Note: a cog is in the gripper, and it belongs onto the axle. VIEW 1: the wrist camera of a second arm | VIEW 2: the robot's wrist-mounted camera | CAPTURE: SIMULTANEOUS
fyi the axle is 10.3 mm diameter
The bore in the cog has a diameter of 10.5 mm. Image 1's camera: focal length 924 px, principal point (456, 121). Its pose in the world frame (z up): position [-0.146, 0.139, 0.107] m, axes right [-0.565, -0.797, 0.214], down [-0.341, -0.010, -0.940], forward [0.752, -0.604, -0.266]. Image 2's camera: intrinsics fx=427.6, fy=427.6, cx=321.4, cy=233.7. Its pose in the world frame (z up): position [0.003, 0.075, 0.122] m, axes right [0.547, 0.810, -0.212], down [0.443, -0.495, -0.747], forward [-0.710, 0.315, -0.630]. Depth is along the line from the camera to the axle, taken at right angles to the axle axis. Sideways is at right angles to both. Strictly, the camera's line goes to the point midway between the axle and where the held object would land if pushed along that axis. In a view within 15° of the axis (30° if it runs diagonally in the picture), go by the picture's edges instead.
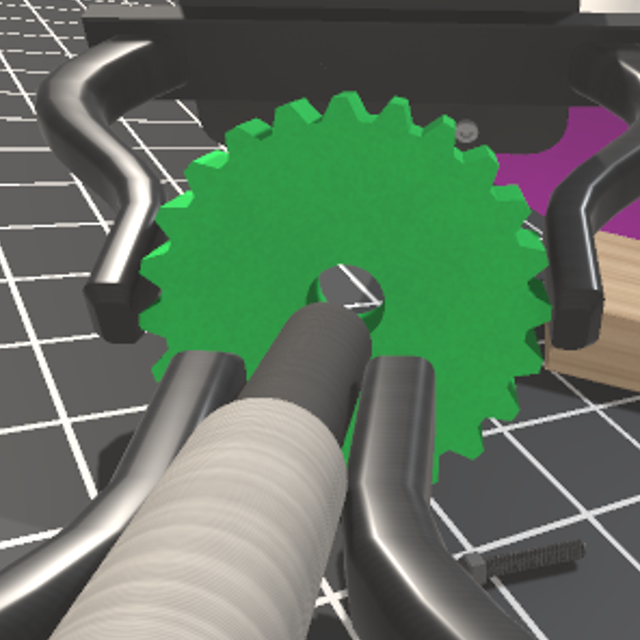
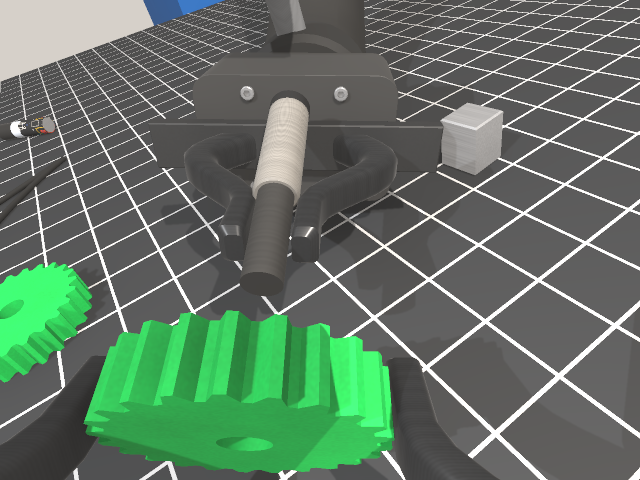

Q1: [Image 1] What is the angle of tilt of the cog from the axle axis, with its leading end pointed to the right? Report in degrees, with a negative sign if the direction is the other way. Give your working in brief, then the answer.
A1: Leading end at (345, 303)
10 mm back along its center line: (353, 283)
If it were straight, that would be at (355, 282)
The difference has a component of 1.5 px to the left
At about 6.97 px/mm, that's 1.5 / 6.97 = 0.2 mm
Its tail end leans asin(0.2 / 10) = 1° that way, so its leading end points to the right
Answer: 1
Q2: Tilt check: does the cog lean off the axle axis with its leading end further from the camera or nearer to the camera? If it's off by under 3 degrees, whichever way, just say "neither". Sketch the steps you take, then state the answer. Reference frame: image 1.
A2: Leading end at (345, 303)
10 mm back along its center line: (353, 283)
If it were straight, that would be at (355, 282)
The difference has a component of 2.1 px further from the camera
At about 6.77 px/mm, that's 2.1 / 6.77 = 0.3 mm
Its tail end leans asin(0.3 / 10) = 2° that way, so its leading end points nearer to the camera
Answer: neither
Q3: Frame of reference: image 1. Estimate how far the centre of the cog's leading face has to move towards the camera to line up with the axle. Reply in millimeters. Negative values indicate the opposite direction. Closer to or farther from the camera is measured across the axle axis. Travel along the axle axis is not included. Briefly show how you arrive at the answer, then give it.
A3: Image 1: leading end at (345, 303), axle at (325, 347)
Image 2: leading end at (252, 376), axle at (261, 284)
Let g be the gap along the axis, d the offset away from image 1's camera, and s the offset to the right in image 1
s ≈ -0.1 mm
In image 1 it looks 6.1 mm out along the axis: 0.37 g - 0.93 d = 6.1
In image 2 it looks 18.6 mm out along the axis: 0.84 g + 0.43 d + 0.32 s = 18.6
Solving: g = 21.2 mm, d = 1.9 mm
Answer: 1.9
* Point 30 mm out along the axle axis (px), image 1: (360, 273)
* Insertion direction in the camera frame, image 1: [-0.02, 0.11, -0.99]
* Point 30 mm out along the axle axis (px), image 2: (239, 419)
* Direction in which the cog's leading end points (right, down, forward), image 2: [0.01, -0.78, 0.63]
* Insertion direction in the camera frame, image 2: [0.05, -0.77, 0.64]
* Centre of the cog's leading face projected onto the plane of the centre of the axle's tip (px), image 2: (266, 288)
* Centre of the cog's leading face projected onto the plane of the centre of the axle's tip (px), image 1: (318, 361)
